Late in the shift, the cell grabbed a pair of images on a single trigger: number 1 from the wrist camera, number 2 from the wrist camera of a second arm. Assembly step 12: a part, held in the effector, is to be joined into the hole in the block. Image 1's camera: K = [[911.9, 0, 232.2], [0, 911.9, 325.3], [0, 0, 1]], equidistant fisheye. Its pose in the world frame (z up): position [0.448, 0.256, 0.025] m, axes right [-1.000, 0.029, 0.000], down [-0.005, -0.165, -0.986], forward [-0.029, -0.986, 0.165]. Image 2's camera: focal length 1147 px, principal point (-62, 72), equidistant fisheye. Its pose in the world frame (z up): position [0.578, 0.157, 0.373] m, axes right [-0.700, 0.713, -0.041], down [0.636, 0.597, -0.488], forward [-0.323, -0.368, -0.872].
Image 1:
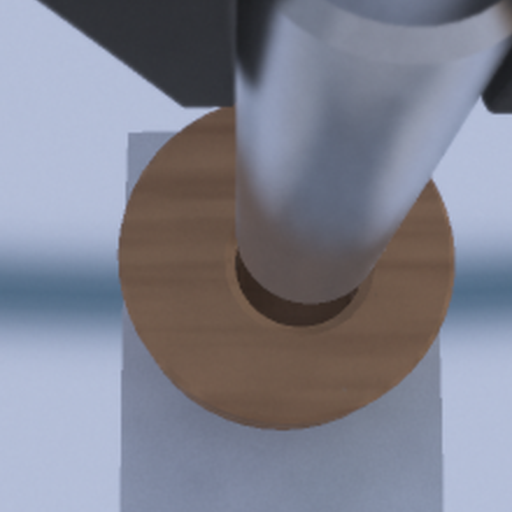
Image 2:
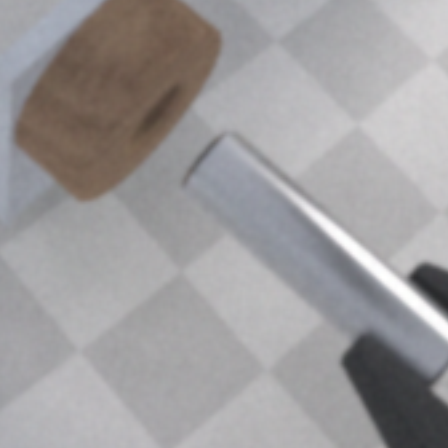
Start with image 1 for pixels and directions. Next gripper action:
It's lined up and straight, so slide it straight in.
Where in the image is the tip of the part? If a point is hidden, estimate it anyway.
(308, 235)
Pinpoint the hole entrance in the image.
(300, 261)
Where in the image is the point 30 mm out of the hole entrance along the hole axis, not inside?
(313, 217)
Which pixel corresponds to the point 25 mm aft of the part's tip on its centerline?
(321, 190)
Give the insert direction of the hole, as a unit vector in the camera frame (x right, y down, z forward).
[0.00, 0.17, 0.99]
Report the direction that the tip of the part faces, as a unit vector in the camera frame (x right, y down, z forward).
[0.00, 0.17, 0.99]
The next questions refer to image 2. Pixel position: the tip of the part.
(204, 158)
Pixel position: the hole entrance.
(157, 118)
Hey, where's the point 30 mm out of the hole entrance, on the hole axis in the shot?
(232, 182)
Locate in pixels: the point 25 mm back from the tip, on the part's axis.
(267, 213)
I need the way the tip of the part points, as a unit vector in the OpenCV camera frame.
[-0.69, -0.62, 0.38]
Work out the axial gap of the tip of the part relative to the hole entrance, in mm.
19.0
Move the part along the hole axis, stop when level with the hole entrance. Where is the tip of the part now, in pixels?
(157, 118)
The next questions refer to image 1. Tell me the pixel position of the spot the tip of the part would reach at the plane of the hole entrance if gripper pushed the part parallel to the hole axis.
(300, 261)
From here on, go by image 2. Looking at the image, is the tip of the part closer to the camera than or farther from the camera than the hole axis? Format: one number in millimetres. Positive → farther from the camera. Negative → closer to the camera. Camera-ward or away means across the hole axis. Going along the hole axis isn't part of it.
0.0
